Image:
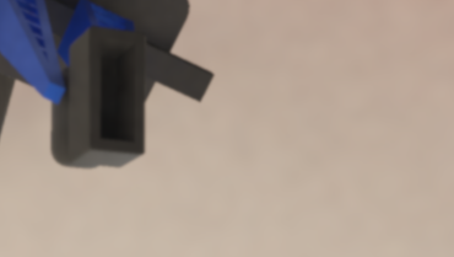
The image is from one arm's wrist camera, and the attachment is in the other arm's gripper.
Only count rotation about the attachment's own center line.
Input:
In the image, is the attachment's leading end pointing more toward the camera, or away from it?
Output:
Toward

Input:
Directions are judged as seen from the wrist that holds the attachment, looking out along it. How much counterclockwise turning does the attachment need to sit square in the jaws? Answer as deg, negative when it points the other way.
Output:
+17
